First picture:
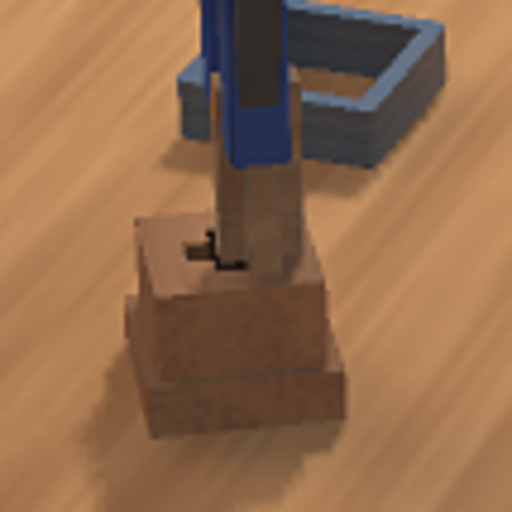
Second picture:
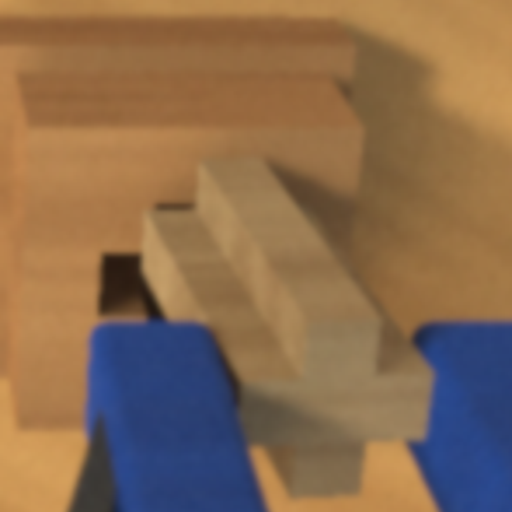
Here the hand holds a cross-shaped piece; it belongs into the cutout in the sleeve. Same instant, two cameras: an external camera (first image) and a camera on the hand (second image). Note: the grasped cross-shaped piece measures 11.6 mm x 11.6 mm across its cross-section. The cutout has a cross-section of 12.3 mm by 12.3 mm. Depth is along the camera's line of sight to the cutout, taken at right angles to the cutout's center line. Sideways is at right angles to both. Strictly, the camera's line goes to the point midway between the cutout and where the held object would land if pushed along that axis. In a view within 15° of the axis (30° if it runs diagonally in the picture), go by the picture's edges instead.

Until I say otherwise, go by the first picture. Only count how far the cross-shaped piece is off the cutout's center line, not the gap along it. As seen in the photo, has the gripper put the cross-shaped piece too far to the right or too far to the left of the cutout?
It has put it too far to the right.
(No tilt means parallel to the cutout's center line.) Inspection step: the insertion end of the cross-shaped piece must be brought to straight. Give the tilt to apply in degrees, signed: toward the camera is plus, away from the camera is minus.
5°
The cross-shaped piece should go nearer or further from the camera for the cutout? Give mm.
Further, 2.0 mm.
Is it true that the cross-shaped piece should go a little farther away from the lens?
Yes
